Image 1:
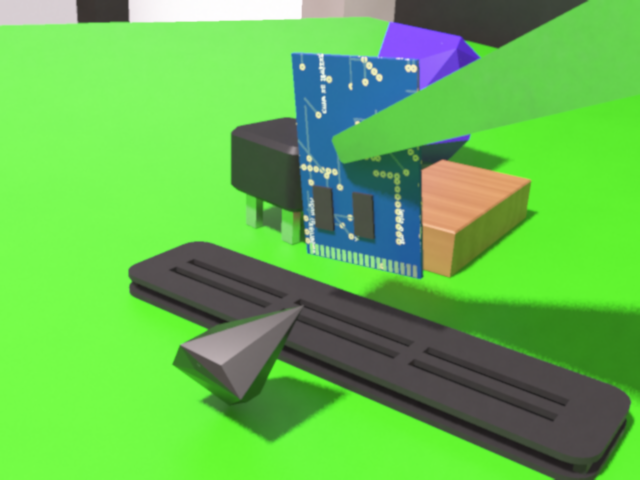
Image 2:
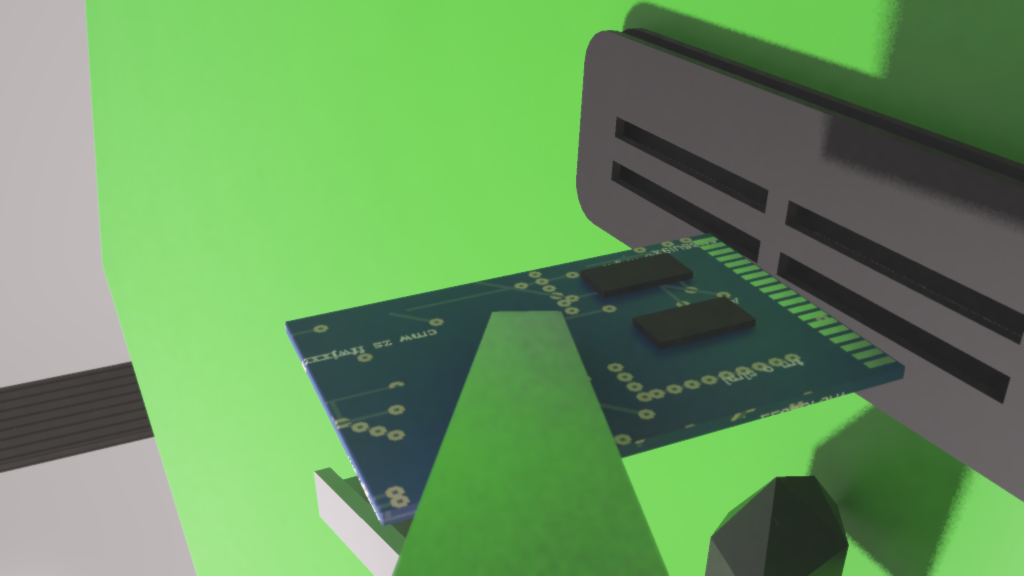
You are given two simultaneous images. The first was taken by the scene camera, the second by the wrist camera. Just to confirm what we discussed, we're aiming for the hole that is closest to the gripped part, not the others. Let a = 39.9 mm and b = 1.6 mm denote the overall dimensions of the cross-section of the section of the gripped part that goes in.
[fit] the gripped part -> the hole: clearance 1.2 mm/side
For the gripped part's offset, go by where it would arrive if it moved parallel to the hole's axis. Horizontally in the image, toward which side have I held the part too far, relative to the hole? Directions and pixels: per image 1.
The right.
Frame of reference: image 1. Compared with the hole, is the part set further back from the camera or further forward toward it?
Further forward
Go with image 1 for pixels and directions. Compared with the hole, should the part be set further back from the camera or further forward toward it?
Further back
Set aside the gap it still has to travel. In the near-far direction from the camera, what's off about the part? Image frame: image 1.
It's too near the camera.
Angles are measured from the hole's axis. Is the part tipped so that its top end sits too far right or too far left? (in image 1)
left
